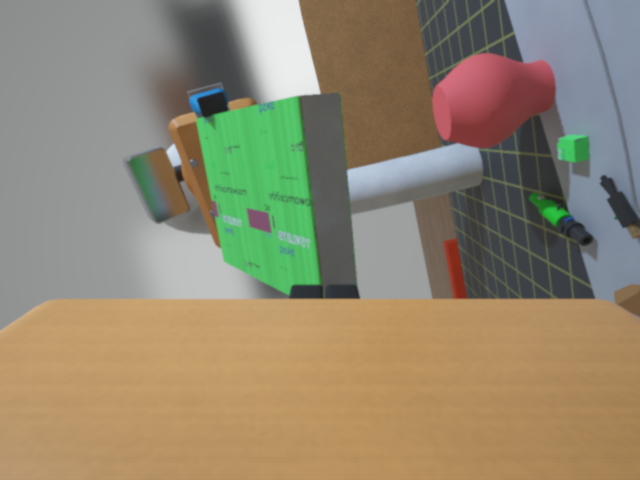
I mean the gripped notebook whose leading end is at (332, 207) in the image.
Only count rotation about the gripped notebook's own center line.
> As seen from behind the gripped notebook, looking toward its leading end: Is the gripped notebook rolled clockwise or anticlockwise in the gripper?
Anticlockwise
